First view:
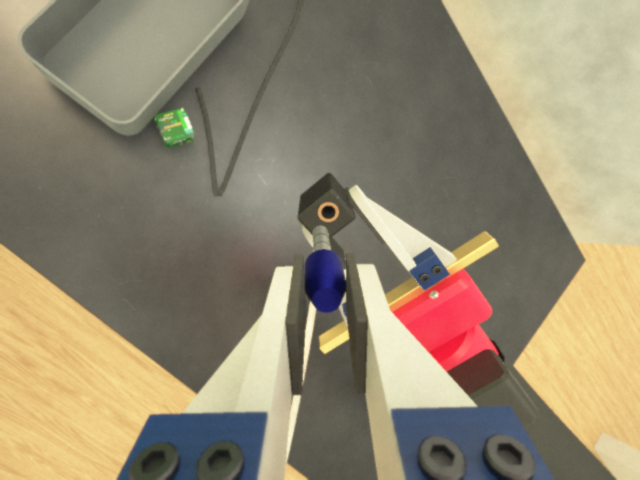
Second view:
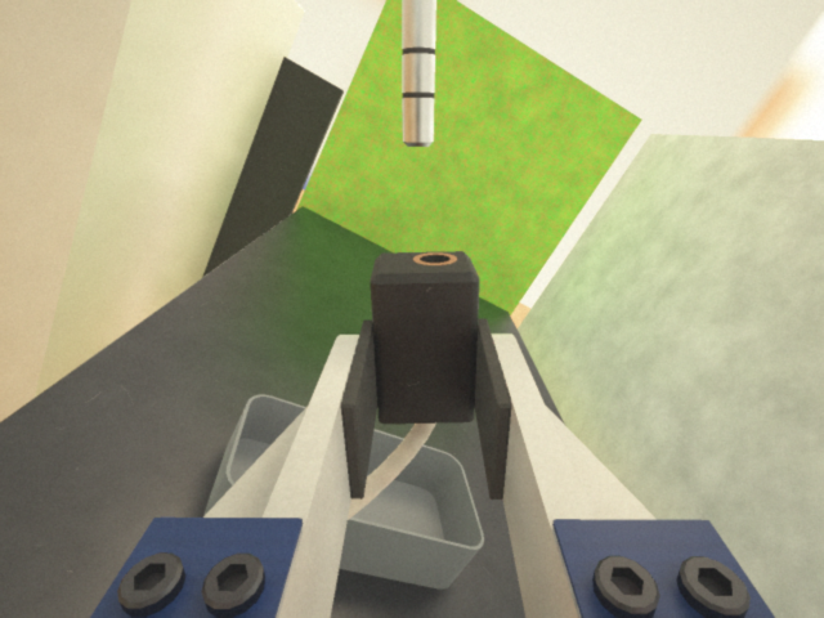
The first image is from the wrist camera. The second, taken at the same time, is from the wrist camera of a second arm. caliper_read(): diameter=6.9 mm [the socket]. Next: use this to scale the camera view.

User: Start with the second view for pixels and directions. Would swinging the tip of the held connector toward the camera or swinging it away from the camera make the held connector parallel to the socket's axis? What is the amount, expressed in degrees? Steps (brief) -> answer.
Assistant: If it were straight, the held connector would be seen about 87° from end-on
It's seen about 87° from end-on
Its tail end leans 87 - 87 = 0°
Final answer: 0°

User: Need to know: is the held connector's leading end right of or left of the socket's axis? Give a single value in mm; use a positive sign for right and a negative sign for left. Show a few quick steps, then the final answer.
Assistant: Tip at (418, 146), socket at (435, 258)
Gap along the axis ≈ 23.5 mm
Pushed straight in, it lands at (419, 256)
Its miss has a component of 15.5 px left
Scale that way ≈ 4.44 px/mm
Offset = 15.5 / 4.44 = 3.5 mm
Final answer: -3.5

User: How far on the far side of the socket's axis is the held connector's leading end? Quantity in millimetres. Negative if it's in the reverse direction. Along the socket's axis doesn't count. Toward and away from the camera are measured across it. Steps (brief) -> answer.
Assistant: The second view: tip at (418, 146), socket at (435, 258)
The first view: tip at (320, 232), socket at (328, 212)
Let g be the gap along the axis, d the offset away from the second view's camera, and s the offset to the right in the second view
s ≈ -3.5 mm
In the second view it looks 23.2 mm out along the axis: 0.96 g + 0.28 d + 0.01 s = 23.2
In the first view it looks 7.6 mm out along the axis: 0.33 g - 0.81 d - 0.49 s = 7.6
Solving: g = 23.5 mm, d = 2.3 mm
Final answer: 2.3

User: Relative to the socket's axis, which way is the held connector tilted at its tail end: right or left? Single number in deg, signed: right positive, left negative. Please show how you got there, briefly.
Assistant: Tip at (418, 146)
20 mm back along its center line: (418, 34)
If it were straight, that would be at (416, 34)
The difference has a component of 2.5 px right
At about 5.26 px/mm, that's 2.5 / 5.26 = 0.5 mm
Its tail end leans asin(0.5 / 20) = 1° that way, so its tip points left
Final answer: 1
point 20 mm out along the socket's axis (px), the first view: (330, 228)
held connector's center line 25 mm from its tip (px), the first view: (322, 259)
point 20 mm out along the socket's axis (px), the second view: (435, 164)
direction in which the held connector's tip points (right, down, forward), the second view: [0.00, 0.92, 0.39]
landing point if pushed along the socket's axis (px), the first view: (319, 212)

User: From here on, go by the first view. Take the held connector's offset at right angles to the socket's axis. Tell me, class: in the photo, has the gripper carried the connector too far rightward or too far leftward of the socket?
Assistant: It has carried it too far leftward.

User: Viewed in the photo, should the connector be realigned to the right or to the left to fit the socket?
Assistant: Right
